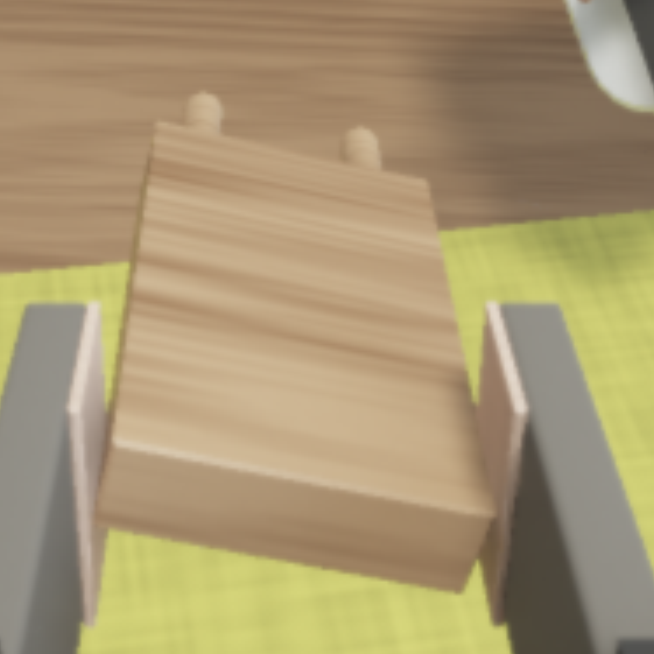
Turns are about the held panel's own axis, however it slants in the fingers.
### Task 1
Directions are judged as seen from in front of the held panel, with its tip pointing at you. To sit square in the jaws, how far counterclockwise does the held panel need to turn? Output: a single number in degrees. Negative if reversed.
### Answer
-13.8
